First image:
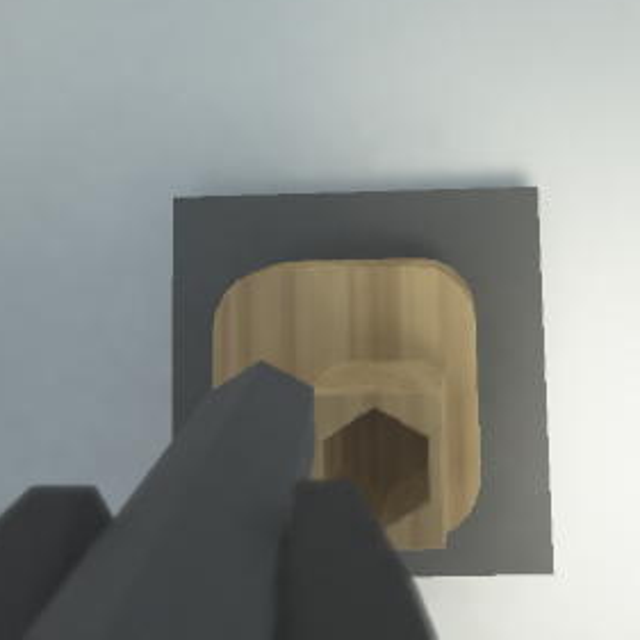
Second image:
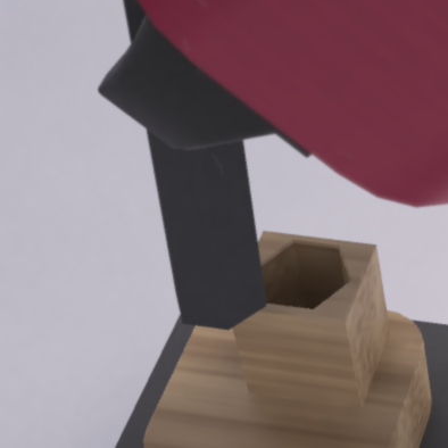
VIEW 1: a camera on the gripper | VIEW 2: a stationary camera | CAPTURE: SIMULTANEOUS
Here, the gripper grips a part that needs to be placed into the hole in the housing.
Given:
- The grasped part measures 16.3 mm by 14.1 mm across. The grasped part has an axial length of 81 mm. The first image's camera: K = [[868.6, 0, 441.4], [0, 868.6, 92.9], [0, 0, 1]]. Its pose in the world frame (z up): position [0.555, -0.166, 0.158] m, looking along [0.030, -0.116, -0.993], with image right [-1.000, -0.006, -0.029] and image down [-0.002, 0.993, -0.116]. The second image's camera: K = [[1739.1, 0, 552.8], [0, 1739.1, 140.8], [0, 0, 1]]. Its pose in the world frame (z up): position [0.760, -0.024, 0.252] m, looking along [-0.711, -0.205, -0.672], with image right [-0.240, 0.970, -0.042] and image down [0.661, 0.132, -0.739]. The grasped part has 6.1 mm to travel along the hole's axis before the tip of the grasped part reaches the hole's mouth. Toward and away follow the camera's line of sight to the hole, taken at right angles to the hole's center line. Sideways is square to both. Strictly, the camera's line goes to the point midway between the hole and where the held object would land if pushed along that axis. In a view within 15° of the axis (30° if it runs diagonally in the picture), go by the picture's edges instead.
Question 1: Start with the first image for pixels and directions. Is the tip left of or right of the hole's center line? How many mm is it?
left, 17 mm

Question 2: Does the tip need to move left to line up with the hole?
no

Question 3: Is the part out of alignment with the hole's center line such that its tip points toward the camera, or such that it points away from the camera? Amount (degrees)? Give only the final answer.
away, 4°

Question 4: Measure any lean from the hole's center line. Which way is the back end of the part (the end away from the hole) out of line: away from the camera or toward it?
Toward it

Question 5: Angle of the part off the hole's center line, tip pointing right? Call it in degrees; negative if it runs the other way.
-6

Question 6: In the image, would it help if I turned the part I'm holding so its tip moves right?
Yes
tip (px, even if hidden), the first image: [262, 419]
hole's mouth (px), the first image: [375, 471]
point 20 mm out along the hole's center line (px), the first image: [357, 524]
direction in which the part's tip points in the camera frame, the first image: [-0.10, 0.12, 0.99]
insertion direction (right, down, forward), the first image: [0.03, 0.12, 0.99]
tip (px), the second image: [221, 304]
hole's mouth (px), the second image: [302, 273]
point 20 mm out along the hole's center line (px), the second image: [286, 192]
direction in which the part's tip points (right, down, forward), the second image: [0.01, 0.82, 0.58]
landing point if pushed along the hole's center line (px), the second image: [227, 328]
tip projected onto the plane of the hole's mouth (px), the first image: [272, 408]
